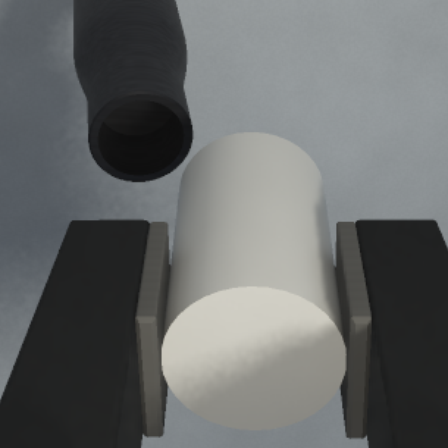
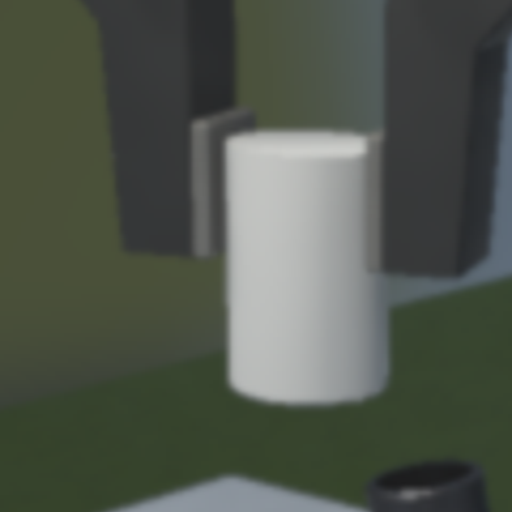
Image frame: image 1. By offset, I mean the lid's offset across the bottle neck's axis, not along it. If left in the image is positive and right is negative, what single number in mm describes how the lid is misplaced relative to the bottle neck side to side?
-14.0 mm
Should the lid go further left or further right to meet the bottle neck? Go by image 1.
left
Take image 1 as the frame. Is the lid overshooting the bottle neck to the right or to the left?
right
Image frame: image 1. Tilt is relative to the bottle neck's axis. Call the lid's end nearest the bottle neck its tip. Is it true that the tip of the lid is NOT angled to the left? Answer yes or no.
yes
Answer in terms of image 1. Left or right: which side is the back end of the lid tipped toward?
Left
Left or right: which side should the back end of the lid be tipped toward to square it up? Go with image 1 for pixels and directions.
Right
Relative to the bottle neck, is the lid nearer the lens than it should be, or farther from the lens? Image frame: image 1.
Farther
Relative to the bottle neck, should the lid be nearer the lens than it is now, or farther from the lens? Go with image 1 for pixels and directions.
Nearer
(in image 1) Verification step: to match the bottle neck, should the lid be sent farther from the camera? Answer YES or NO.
NO
